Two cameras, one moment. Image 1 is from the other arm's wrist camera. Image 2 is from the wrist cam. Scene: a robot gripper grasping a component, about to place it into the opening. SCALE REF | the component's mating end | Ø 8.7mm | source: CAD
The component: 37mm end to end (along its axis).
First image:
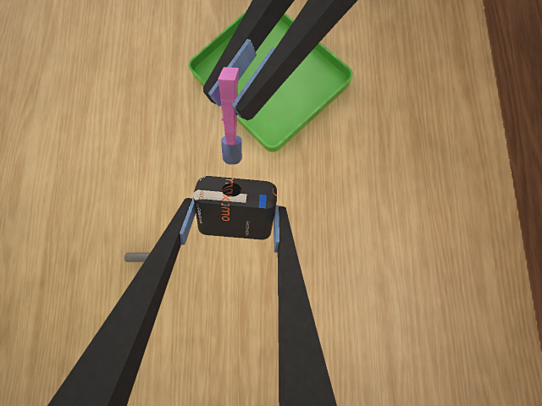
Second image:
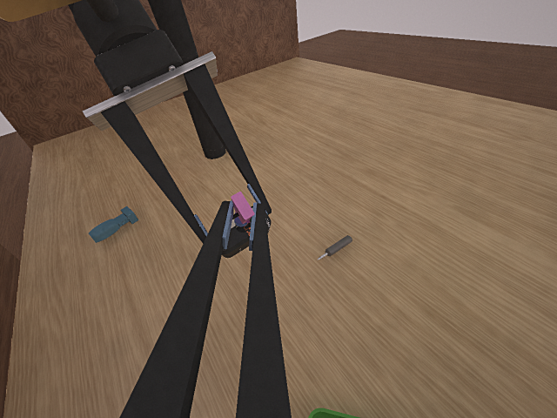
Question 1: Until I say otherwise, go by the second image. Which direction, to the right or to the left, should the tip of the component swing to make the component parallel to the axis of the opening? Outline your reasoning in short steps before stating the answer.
Tip at (241, 219)
30 mm back along its center line: (242, 208)
If it were straight, that would be at (238, 206)
The difference has a component of 4.2 px to the right
At about 2.0 px/mm, that's 4.2 / 2.0 = 2.1 mm
Its back end leans asin(2.1 / 30) = 4° that way, so its tip points to the left
Final answer: Right

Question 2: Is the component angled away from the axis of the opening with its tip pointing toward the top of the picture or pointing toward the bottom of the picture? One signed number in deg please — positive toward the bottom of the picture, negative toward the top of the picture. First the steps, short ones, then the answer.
Tip at (241, 219)
30 mm back along its center line: (242, 208)
If it were straight, that would be at (238, 206)
The difference has a component of 1.8 px toward the bottom of the picture
At about 1.93 px/mm, that's 1.8 / 1.93 = 0.9 mm
Its back end leans asin(0.9 / 30) = 2° that way, so its tip points toward the top of the picture
Final answer: -2
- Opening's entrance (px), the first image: (231, 189)
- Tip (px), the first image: (232, 159)
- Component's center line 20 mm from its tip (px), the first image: (230, 117)
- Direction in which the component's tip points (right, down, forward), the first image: [-0.04, 0.73, 0.68]
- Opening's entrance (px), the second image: (242, 225)
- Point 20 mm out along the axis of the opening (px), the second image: (241, 218)
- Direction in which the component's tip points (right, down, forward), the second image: [-0.12, 0.24, 0.96]
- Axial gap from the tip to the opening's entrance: 18.5 mm
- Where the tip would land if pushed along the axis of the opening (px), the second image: (242, 226)
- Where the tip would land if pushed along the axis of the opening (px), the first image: (232, 189)
